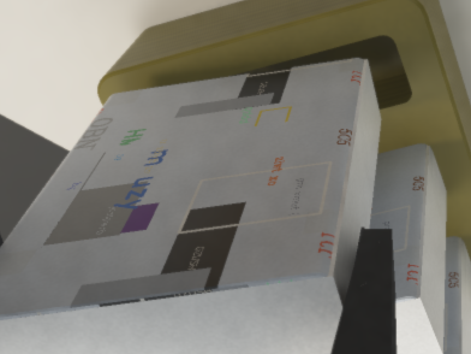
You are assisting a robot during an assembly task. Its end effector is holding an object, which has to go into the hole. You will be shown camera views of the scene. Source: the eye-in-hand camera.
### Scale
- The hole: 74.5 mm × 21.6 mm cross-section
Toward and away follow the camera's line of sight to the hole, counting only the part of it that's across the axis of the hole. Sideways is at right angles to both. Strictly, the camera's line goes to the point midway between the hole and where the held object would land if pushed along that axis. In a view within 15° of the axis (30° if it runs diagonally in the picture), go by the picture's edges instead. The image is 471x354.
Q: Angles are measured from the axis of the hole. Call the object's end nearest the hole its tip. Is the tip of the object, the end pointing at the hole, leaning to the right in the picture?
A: No
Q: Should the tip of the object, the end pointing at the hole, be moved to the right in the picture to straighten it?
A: Yes
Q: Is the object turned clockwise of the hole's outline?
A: Yes.
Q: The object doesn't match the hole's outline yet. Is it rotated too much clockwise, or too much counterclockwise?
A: It's rotated too much clockwise.
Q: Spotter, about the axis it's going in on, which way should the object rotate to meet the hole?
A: Counterclockwise
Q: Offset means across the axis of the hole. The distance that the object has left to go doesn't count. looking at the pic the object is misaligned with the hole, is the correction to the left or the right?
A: to the right
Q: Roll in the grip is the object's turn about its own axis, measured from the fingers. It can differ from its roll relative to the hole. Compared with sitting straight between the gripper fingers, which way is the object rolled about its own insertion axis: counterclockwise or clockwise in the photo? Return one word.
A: counterclockwise
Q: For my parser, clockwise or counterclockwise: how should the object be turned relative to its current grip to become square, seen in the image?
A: clockwise
